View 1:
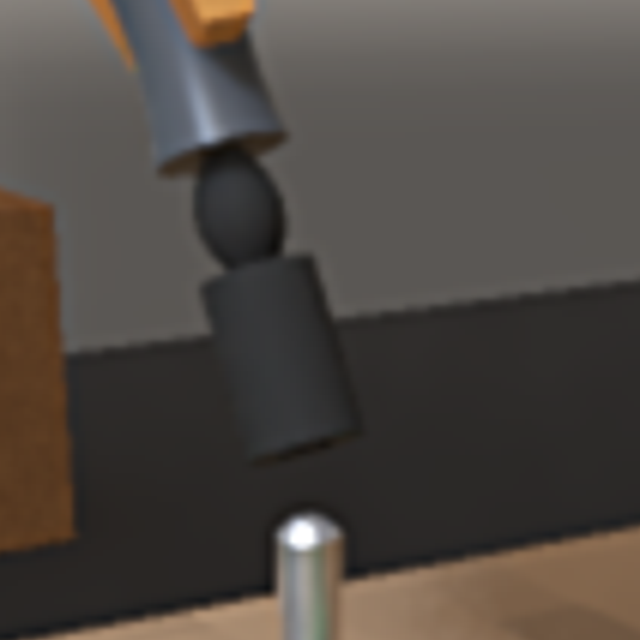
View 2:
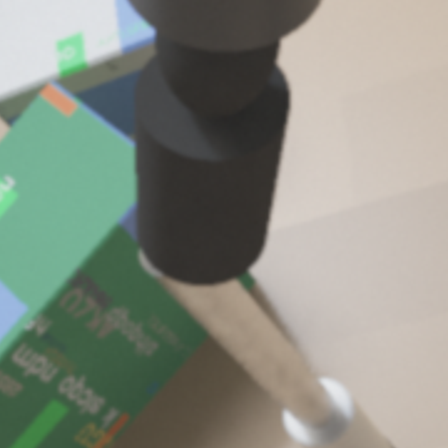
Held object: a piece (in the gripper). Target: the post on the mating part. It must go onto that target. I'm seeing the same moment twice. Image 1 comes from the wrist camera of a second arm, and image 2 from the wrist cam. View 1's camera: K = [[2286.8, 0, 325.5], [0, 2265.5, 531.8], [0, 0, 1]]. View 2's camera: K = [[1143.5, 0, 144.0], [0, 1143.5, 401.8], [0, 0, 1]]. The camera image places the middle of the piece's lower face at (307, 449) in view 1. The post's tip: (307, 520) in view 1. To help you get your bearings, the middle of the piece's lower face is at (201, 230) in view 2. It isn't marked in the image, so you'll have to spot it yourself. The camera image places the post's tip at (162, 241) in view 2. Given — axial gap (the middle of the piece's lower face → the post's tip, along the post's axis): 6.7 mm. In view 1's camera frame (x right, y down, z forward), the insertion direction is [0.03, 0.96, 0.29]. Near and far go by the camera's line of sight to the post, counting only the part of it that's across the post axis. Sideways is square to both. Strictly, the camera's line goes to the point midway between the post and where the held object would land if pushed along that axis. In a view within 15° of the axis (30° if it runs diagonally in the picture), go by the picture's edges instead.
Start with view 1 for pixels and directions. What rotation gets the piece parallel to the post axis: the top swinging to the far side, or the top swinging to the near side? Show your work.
If it were straight, the piece would be seen about 75° from end-on
It's seen about 95° from end-on
Its top leans 95 - 75 = 20° to the far side, so its lower end points to the near side
Answer: Near side

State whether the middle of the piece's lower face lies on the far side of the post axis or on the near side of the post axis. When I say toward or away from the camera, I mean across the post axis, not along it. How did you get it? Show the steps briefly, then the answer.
View 1: lower end at (307, 449), post at (307, 520)
View 2: lower end at (201, 230), post at (162, 241)
Let g be the gap along the axis, d the offset away from view 1's camera, and s the offset to the right in view 1
s ≈ 0.2 mm
In view 1 it looks 8.8 mm out along the axis: 0.96 g + 0.28 d = 8.8
In view 2 it looks -2.2 mm out along the axis: 0.57 g - 0.71 d - 0.41 s = -2.2
Solving: g = 6.7 mm, d = 8.4 mm
Answer: Far side

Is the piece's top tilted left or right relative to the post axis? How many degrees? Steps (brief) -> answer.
Lower end at (307, 449)
50 mm back along its center line: (196, 66)
If it were straight, that would be at (295, 37)
The difference has a component of 102.4 px left
At about 8.33 px/mm, that's 102.4 / 8.33 = 12.3 mm
Its top leans asin(12.3 / 50) = 14° that way, so its lower end points right
Answer: Left, 14°
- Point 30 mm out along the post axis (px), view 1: (300, 275)
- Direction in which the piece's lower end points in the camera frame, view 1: [0.27, 0.96, -0.05]
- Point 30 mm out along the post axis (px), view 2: (43, 111)
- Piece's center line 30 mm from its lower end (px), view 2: (217, 42)
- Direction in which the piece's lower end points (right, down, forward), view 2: [0.00, 0.42, 0.91]
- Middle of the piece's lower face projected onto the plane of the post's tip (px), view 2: (222, 255)
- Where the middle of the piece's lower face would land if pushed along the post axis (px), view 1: (308, 501)

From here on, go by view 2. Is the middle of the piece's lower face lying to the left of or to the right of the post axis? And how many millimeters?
Right, 4.2 mm

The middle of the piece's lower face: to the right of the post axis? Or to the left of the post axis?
Right
